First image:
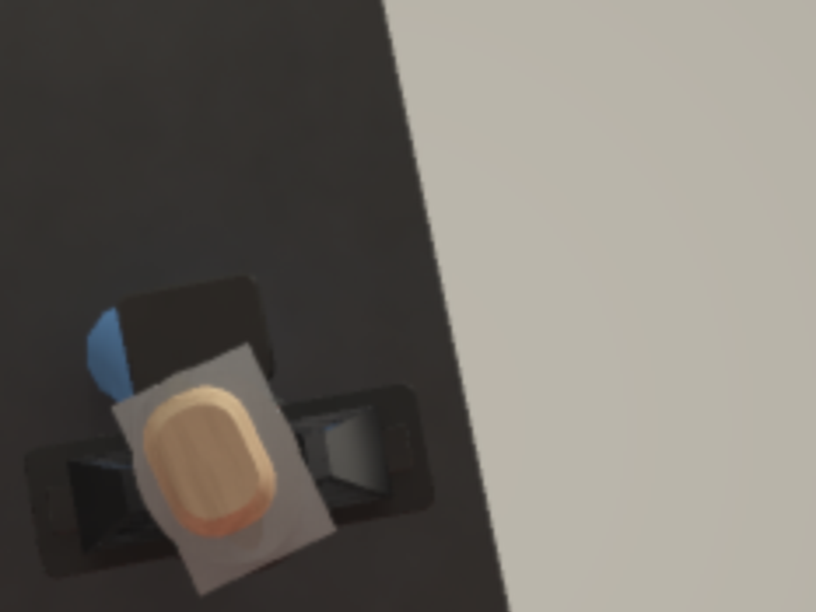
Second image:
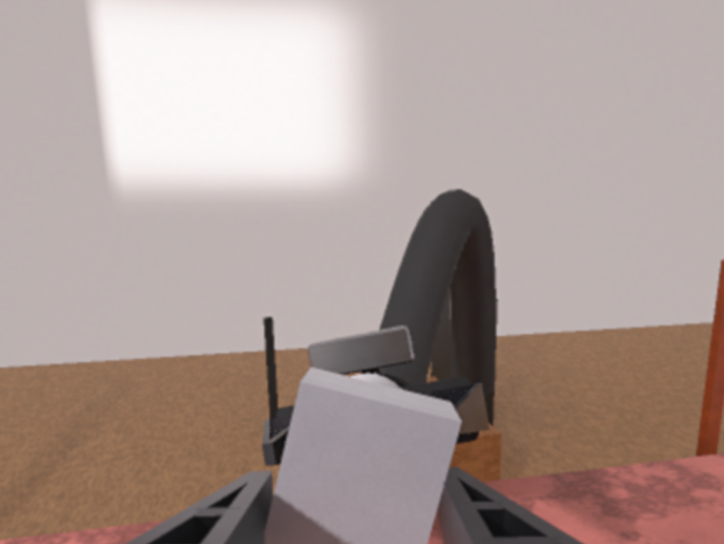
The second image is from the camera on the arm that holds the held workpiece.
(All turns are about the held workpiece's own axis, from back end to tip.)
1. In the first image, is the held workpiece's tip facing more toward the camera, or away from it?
toward
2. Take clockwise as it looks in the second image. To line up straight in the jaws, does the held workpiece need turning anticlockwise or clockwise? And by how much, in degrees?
anticlockwise, 15.0 degrees
